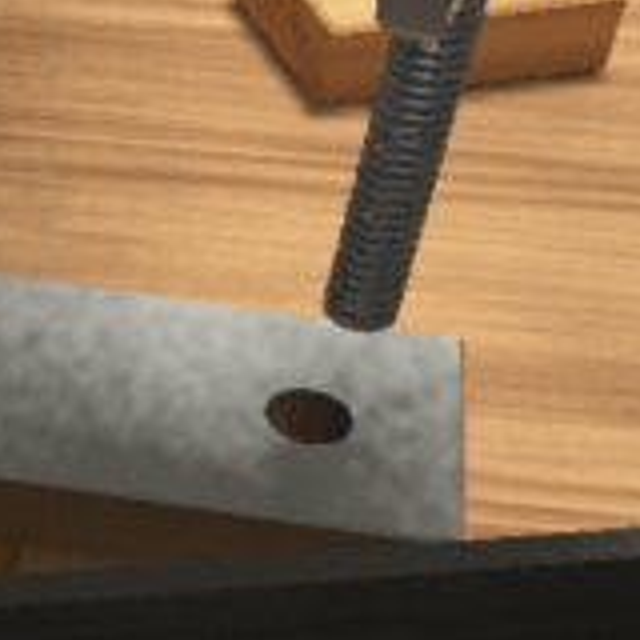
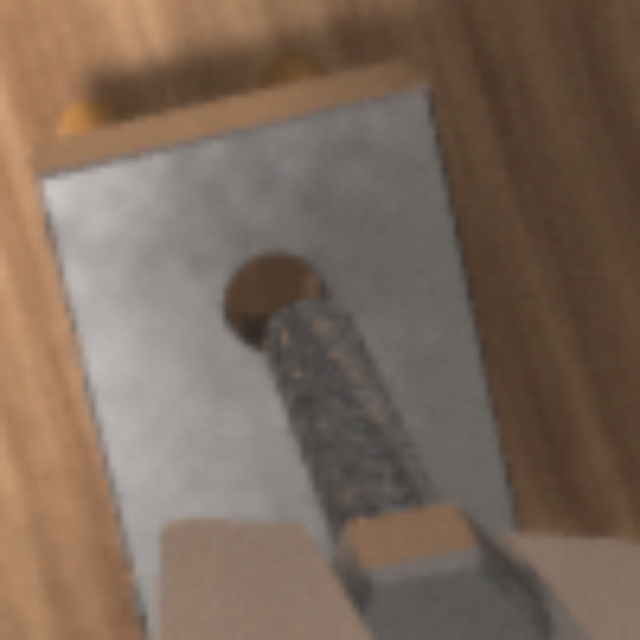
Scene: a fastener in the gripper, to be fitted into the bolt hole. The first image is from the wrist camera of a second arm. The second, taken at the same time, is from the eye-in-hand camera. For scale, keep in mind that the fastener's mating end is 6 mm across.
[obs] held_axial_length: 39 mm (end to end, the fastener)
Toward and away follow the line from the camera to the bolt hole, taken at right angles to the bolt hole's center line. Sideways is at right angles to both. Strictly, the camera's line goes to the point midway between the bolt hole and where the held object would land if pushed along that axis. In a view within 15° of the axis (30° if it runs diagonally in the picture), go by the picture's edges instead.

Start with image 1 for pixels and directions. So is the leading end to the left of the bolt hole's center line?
no
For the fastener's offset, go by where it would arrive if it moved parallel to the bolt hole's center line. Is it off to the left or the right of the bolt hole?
right
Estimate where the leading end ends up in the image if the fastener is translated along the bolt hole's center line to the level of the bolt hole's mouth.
x=329, y=422
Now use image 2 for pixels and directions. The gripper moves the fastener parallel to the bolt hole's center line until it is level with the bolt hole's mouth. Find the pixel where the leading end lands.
x=276, y=279
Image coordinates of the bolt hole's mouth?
x=275, y=303
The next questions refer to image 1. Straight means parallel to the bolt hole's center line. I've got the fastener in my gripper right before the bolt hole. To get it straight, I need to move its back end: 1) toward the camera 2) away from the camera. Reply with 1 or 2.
1
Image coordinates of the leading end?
x=358, y=312
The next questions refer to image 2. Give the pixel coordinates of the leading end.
x=310, y=342
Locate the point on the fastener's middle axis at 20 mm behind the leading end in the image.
x=369, y=481
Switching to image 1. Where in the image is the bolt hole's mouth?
x=309, y=416
